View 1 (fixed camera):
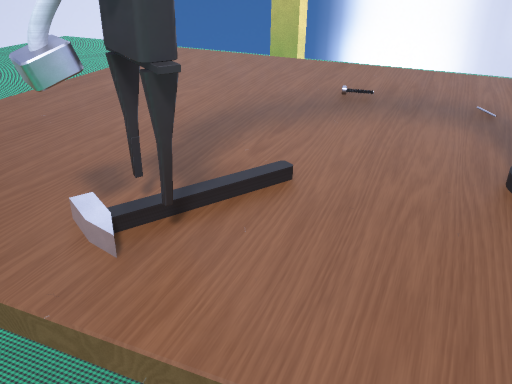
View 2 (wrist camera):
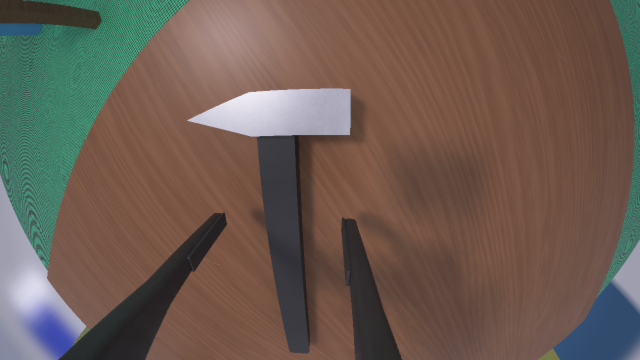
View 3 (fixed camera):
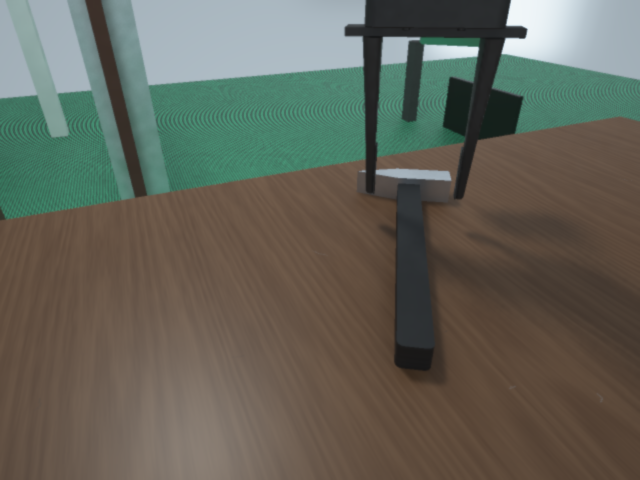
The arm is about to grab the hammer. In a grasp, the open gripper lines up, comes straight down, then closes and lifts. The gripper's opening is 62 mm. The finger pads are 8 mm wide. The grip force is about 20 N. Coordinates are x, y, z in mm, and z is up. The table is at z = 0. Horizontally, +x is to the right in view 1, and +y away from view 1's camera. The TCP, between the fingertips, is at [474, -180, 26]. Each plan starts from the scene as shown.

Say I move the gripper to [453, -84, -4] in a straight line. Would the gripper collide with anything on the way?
Yes

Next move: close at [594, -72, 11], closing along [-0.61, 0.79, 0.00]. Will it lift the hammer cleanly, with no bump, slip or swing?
No.

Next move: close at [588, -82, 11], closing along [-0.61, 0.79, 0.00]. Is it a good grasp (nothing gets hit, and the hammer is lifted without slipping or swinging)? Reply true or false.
false

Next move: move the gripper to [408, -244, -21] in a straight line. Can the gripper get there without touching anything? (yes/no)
no

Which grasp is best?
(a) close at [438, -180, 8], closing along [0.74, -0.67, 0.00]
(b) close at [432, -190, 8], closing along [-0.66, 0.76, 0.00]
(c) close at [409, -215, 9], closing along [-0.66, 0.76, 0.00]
(b)

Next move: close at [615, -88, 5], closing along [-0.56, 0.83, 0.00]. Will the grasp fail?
Yes
